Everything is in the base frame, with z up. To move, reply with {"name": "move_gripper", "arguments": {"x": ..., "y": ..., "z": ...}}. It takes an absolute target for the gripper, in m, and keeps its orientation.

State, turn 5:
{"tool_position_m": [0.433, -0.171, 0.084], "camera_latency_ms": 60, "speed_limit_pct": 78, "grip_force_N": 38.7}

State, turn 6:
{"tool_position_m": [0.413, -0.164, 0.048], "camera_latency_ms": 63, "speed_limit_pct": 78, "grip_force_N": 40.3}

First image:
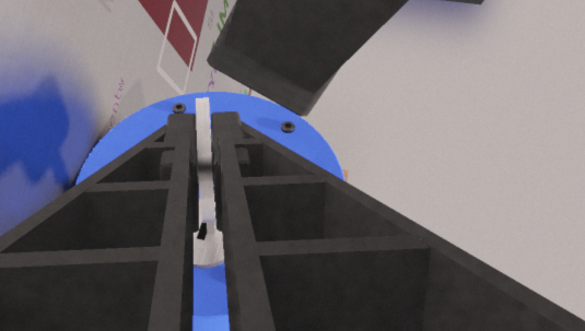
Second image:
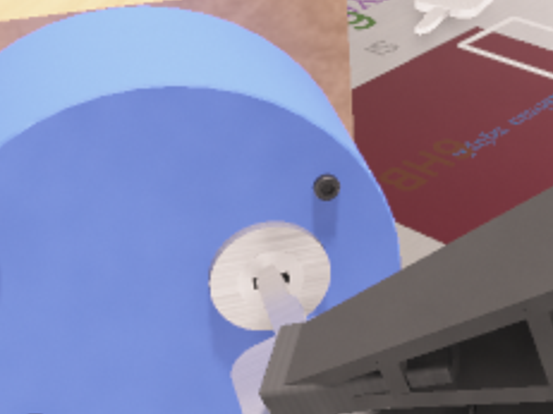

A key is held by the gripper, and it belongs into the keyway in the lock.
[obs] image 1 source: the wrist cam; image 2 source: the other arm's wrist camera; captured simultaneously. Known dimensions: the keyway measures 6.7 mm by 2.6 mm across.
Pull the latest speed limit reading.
78%
